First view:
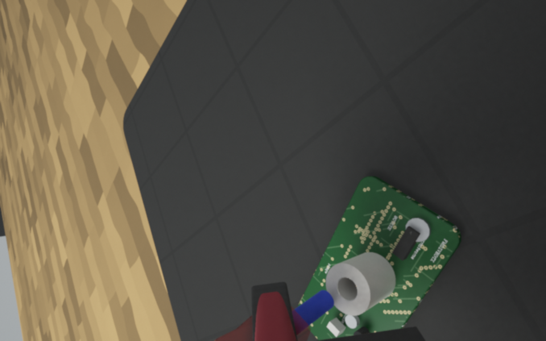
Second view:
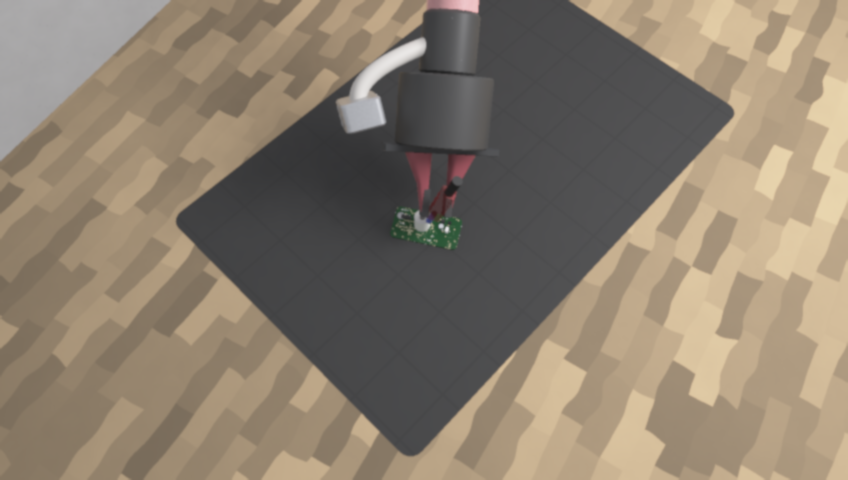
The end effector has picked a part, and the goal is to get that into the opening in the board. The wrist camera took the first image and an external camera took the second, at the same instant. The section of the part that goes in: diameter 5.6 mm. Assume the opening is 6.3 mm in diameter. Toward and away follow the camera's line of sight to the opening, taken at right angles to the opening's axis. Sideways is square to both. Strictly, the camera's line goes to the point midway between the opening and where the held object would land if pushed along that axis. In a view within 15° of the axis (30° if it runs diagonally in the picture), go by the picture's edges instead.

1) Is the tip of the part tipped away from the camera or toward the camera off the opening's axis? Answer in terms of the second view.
Away
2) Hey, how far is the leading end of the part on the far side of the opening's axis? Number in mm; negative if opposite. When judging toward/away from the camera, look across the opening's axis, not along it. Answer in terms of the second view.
-4.5
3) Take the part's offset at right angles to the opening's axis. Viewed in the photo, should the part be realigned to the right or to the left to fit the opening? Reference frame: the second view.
Left
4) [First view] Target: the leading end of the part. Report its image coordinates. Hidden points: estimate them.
(327, 298)
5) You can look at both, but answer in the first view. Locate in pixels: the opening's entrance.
(346, 289)
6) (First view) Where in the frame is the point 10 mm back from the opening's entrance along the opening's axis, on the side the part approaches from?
(325, 300)
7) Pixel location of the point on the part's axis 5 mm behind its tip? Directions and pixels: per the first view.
(315, 307)
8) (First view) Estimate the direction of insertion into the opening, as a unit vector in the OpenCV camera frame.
[0.70, -0.04, 0.71]
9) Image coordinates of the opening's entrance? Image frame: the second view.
(422, 216)
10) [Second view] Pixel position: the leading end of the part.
(428, 221)
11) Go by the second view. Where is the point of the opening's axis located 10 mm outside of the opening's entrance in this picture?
(422, 211)
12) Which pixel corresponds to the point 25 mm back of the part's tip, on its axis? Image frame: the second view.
(437, 209)
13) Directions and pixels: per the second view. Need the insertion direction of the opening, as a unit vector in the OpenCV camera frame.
[0.00, 0.45, 0.89]
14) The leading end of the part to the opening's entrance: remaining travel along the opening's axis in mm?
0.9 mm
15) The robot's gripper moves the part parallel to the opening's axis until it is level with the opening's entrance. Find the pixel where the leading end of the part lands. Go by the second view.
(428, 221)
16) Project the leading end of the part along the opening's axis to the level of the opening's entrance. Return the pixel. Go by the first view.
(328, 297)
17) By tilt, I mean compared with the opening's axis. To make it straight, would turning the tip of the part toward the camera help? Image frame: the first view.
No
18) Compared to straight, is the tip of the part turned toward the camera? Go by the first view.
Yes
